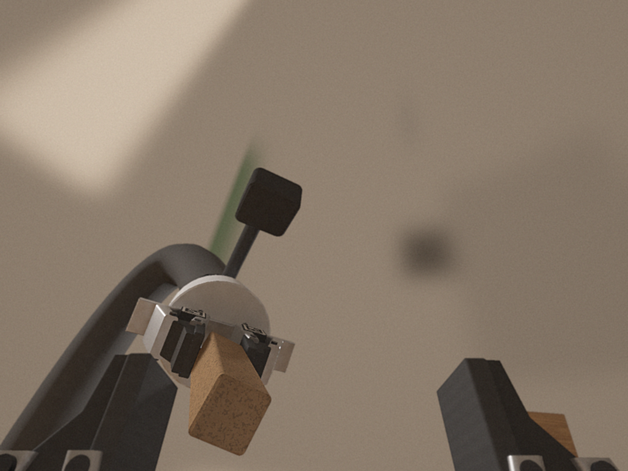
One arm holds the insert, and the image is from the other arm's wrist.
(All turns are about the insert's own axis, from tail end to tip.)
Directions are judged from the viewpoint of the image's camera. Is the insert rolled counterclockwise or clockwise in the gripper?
clockwise
